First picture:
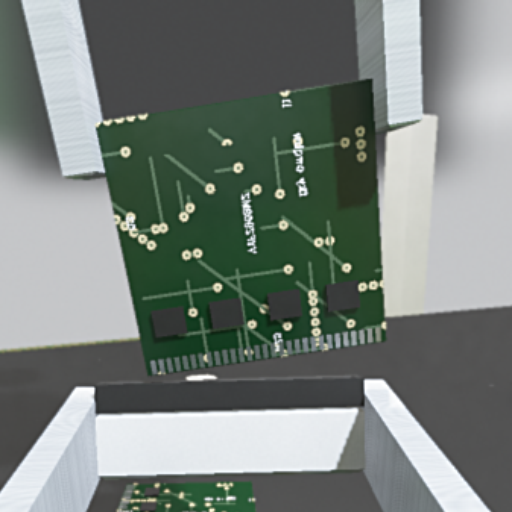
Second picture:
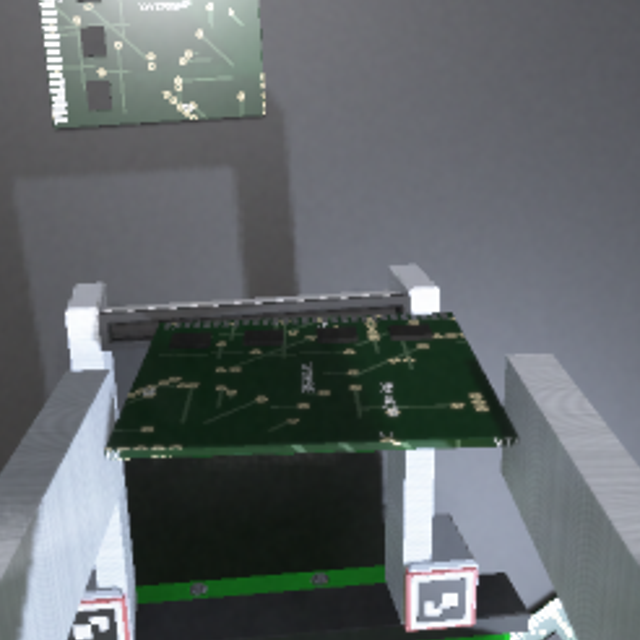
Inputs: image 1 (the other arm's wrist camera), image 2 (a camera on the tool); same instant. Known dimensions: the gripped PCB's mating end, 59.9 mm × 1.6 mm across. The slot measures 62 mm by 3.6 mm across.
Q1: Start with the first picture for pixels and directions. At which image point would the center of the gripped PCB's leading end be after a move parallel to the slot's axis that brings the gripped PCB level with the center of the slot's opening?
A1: (266, 378)
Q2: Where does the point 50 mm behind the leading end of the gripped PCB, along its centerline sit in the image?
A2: (238, 144)
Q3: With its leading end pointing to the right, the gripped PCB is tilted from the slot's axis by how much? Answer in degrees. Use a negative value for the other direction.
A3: 6
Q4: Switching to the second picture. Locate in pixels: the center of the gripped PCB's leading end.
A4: (304, 321)
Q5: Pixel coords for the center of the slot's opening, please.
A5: (257, 323)
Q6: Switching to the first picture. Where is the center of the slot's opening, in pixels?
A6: (229, 380)
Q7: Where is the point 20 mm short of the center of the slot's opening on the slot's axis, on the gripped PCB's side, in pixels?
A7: (226, 299)
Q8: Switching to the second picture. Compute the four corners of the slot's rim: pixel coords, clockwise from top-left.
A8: (108, 323), (402, 305), (402, 322), (109, 341)
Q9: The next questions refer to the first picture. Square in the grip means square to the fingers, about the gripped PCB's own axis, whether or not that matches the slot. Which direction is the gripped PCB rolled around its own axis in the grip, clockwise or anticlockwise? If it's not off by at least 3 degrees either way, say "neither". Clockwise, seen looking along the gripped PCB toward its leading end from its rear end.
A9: neither
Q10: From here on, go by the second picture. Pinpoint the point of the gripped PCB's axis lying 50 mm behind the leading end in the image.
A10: (308, 423)
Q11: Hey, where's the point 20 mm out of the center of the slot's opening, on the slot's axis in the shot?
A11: (265, 331)
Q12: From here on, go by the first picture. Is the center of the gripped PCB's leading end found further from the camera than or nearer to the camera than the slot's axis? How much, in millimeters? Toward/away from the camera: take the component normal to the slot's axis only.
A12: Further, 1 mm
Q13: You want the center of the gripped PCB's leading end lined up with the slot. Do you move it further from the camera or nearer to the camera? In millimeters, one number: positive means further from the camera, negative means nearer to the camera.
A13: -1
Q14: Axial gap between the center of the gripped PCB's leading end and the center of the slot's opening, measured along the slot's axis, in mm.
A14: 5 mm
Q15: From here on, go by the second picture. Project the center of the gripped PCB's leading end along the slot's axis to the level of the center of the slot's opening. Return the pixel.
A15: (301, 319)
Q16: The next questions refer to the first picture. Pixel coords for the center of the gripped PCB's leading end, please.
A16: (266, 358)
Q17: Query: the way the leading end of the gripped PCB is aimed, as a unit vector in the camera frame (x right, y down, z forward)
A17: [0.15, 0.94, 0.32]
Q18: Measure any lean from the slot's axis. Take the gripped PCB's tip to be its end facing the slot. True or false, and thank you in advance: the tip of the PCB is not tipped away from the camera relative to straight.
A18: False
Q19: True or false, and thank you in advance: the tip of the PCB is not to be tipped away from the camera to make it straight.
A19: True
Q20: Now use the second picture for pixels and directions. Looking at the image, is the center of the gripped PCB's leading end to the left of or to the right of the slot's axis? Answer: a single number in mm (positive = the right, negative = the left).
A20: 9
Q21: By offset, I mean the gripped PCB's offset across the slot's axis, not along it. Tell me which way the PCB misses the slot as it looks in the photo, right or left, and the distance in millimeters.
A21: Right, 9 millimeters
